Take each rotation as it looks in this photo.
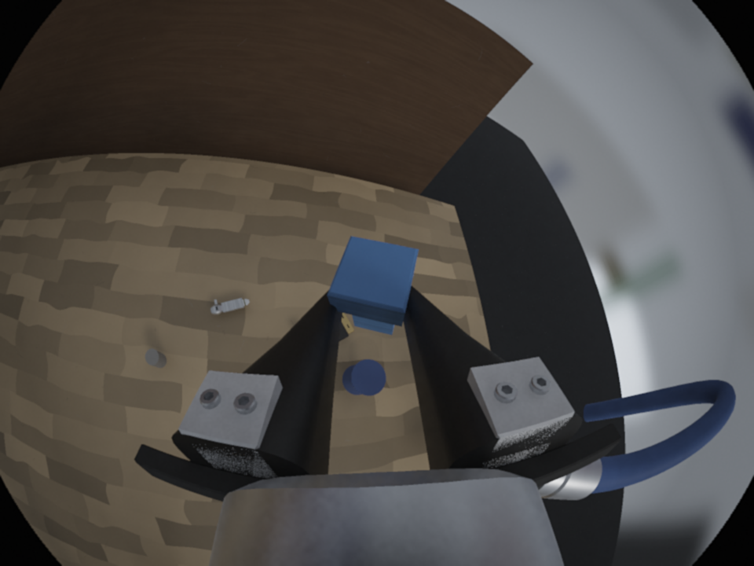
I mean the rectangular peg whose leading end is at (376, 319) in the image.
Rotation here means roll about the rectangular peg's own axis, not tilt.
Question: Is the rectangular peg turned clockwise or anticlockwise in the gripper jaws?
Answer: Clockwise

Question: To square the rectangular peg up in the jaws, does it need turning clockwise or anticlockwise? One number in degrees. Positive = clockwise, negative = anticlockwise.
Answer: -17
